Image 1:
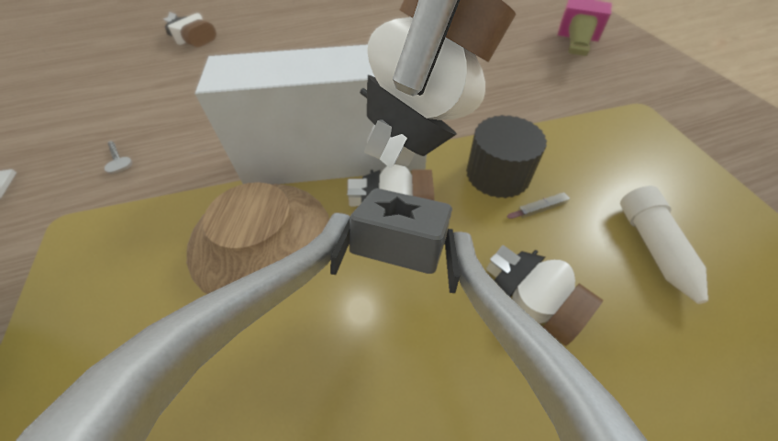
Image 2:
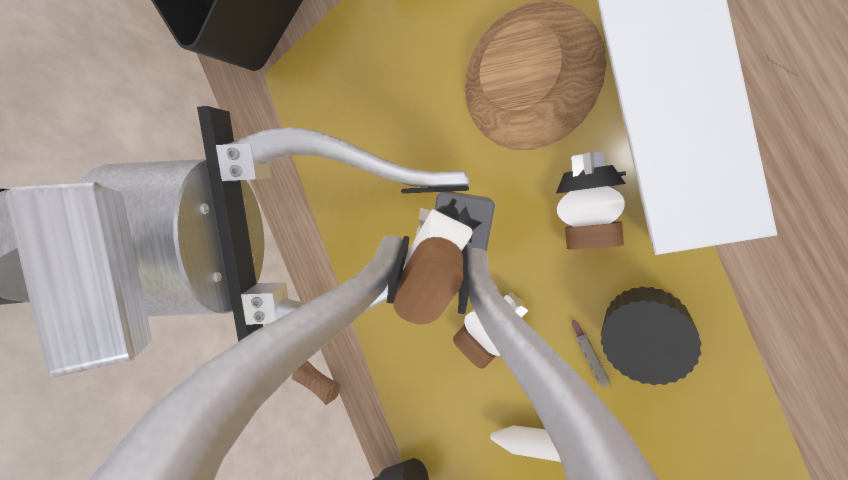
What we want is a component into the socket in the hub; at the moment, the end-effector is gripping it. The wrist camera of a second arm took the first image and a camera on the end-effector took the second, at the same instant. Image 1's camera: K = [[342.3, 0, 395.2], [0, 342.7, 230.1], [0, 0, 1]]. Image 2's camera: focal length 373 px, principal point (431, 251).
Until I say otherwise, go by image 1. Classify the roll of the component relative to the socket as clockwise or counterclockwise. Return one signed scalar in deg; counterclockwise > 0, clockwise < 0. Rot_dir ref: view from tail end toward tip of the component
-20

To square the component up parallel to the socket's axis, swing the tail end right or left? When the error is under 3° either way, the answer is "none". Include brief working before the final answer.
Tip at (384, 156)
30 mm back along its center line: (429, 64)
If it were straight, that would be at (393, 53)
The difference has a component of 36.8 px right
At about 3.56 px/mm, that's 36.8 / 3.56 = 10.3 mm
Its tail end leans asin(10.3 / 30) = 20° that way, so its tip points left
Answer: Left

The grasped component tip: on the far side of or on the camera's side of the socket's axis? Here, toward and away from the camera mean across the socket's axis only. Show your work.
Tip at (384, 156), socket at (398, 207)
Gap along the axis ≈ 23.9 mm
Pushed straight in, it lands at (378, 220)
Its miss has a component of 14.5 px towards the camera
Scale that way ≈ 1.29 px/mm
Offset = 14.5 / 1.29 = 11.2 mm
Answer: Camera's side
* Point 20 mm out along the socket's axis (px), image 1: (404, 158)
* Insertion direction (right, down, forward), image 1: [-0.11, 0.85, 0.52]
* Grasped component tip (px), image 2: (434, 220)
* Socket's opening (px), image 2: (462, 225)
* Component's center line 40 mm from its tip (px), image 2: (429, 274)
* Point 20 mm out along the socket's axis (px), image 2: (462, 232)
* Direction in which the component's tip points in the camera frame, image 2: [0.05, -0.54, 0.84]
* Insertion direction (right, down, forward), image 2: [0.09, -0.21, 0.97]
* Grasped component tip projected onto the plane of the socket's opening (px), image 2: (438, 213)

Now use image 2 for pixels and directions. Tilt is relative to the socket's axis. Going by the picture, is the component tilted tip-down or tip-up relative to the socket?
tip-up

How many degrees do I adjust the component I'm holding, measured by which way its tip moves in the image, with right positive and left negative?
2°
